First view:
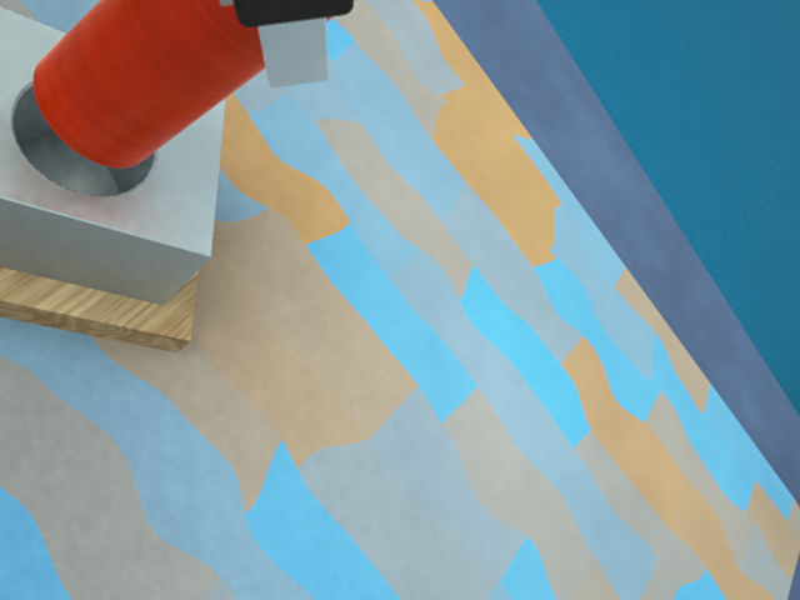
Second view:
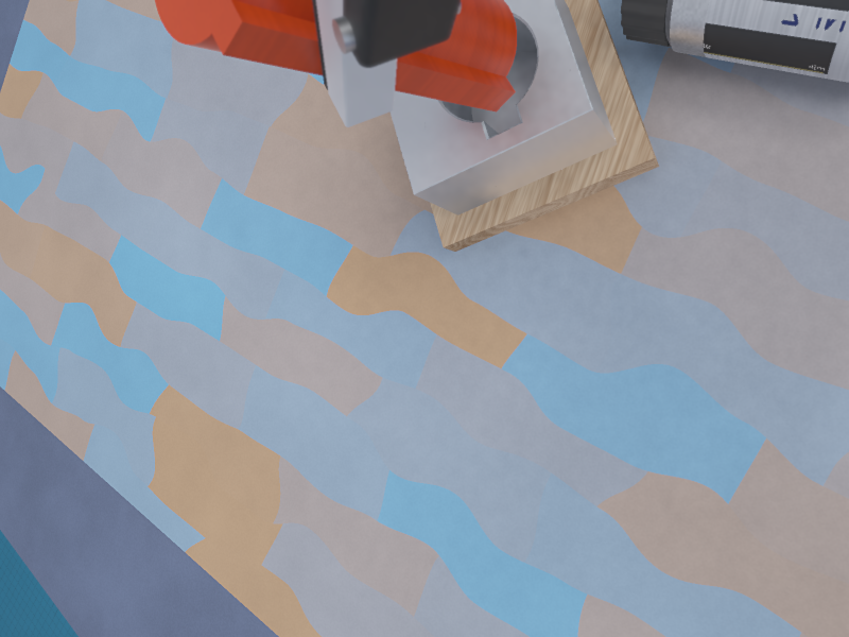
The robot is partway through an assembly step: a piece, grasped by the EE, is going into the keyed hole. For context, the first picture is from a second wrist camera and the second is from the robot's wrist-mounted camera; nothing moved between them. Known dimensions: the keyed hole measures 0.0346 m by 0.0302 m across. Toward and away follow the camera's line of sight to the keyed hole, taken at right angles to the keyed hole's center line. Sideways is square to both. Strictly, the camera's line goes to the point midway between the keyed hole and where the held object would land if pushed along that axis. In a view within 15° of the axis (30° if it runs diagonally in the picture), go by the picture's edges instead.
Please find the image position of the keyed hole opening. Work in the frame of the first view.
(88, 133)

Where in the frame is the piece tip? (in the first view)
(96, 108)

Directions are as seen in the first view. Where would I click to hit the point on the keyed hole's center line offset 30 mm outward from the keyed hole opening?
(132, 52)

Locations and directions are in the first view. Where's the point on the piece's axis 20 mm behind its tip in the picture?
(154, 59)

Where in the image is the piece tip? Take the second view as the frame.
(472, 48)

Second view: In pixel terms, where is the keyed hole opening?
(483, 66)

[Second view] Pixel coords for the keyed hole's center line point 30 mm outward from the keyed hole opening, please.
(435, 16)

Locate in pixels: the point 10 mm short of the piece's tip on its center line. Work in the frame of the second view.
(448, 40)

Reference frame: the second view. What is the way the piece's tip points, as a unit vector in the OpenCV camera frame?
[0.65, -0.12, 0.75]

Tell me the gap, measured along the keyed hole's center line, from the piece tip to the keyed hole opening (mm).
10

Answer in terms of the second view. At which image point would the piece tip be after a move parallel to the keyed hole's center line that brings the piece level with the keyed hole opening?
(486, 63)

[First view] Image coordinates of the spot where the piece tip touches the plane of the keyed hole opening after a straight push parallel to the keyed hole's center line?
(83, 133)

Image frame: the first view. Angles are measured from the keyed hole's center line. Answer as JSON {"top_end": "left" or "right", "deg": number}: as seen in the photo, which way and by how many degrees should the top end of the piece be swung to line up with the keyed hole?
{"top_end": "left", "deg": 15}

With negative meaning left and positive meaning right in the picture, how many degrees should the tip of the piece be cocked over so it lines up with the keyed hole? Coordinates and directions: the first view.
15°

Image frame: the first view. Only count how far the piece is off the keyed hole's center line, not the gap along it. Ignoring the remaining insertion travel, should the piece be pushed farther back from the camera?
Yes.

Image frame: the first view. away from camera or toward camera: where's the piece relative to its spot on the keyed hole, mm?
toward camera, 1 mm

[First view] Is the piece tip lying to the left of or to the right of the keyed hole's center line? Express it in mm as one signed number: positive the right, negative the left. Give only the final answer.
-1

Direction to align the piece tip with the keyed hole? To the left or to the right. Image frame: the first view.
right

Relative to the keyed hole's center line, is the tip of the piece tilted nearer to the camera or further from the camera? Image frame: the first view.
nearer

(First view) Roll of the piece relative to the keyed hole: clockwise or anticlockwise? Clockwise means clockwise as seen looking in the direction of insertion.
anticlockwise

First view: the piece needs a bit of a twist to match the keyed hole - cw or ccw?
cw
